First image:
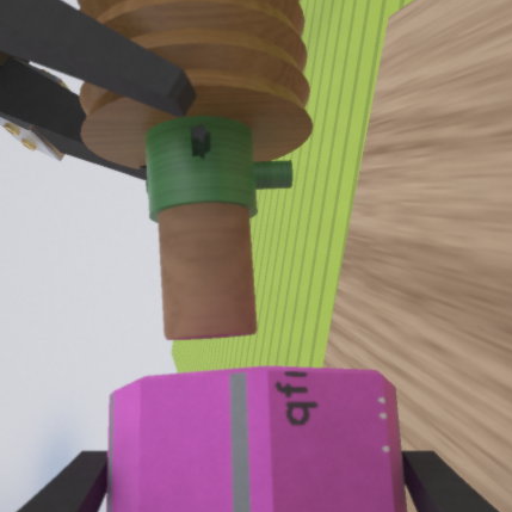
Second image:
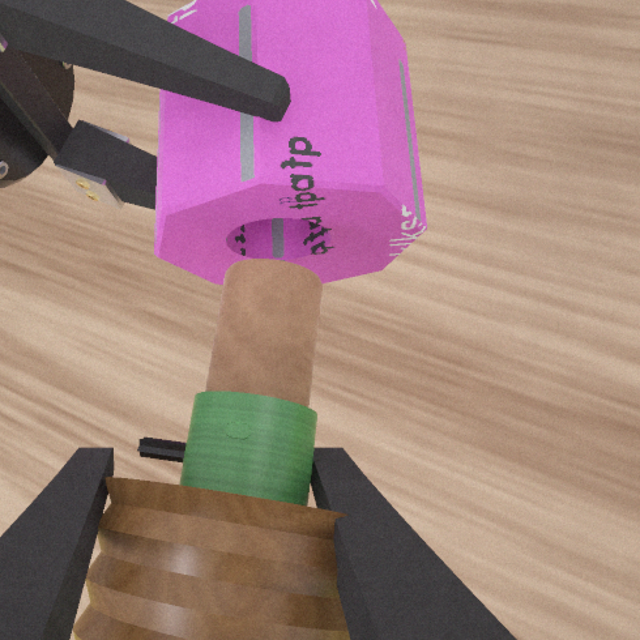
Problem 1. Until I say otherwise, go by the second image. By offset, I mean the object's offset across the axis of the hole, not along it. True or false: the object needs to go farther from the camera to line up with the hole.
True

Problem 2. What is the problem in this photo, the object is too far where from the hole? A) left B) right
A

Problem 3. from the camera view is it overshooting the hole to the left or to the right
to the left

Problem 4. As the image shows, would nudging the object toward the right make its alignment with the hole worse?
No

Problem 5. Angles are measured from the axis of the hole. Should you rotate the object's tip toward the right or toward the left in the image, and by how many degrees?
Toward the left, 9°
